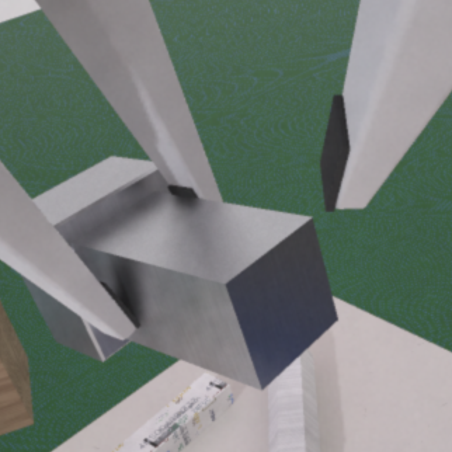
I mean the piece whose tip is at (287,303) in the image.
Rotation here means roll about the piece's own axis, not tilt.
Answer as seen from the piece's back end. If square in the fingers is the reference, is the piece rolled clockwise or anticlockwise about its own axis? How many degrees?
15° anticlockwise
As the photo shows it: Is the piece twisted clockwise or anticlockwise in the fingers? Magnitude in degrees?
15° clockwise
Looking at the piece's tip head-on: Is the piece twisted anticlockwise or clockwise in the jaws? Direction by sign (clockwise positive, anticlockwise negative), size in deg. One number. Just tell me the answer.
+15
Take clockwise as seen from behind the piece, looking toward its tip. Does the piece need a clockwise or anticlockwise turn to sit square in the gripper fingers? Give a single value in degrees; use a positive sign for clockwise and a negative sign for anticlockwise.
+15
